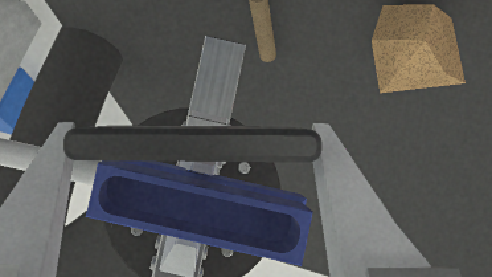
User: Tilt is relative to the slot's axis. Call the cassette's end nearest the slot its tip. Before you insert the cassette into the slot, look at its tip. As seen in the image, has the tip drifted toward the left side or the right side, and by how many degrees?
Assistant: The right side, 2 degrees

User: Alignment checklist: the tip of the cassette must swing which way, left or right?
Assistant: left

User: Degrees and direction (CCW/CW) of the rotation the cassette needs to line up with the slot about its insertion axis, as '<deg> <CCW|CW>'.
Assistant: 12 CW

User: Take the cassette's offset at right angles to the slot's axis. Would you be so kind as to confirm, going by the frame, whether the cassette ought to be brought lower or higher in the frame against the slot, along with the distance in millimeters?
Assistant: Lower, 23.0 mm

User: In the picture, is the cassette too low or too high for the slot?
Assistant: It's too high in the picture.

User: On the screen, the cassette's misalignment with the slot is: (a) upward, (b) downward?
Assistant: (a) upward
